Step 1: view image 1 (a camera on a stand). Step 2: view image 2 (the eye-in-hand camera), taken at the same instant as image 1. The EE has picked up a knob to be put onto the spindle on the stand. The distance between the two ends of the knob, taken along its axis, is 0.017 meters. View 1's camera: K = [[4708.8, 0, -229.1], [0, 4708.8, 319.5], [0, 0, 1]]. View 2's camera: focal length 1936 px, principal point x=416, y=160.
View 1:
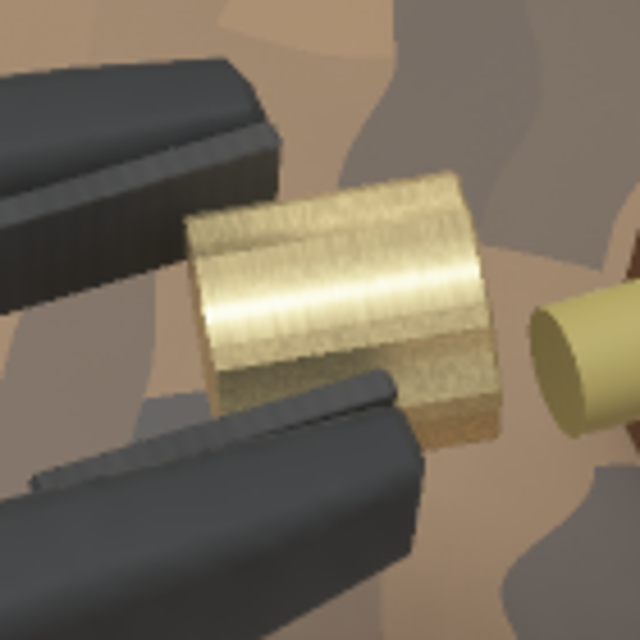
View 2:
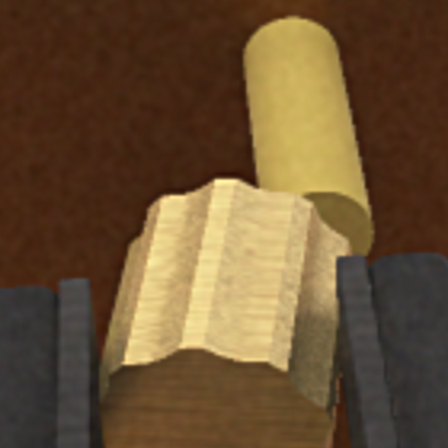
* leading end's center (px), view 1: x=477, y=304
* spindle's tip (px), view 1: x=556, y=372
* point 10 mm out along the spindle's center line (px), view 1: x=402, y=417
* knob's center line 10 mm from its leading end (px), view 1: x=314, y=331
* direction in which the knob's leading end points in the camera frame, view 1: [0.98, -0.17, -0.04]
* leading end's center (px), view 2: x=243, y=261
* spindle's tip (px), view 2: x=319, y=236
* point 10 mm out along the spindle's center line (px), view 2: x=332, y=318
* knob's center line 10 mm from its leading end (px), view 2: x=225, y=360
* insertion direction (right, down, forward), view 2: [-0.13, -0.55, 0.82]
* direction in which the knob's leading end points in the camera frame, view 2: [0.06, -0.65, 0.76]
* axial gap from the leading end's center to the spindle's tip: 2.8 mm
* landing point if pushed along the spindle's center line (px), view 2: x=240, y=238
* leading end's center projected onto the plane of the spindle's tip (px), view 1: x=519, y=291
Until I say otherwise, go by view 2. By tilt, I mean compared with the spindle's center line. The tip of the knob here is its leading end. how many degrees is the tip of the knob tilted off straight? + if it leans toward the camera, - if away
+6°
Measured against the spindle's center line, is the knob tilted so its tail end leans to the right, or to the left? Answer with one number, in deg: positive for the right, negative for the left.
-11
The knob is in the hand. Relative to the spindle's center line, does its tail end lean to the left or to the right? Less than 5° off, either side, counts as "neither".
left
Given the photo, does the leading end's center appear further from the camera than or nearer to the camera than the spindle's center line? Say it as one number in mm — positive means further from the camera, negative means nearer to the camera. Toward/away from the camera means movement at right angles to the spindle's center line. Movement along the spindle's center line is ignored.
-0.7
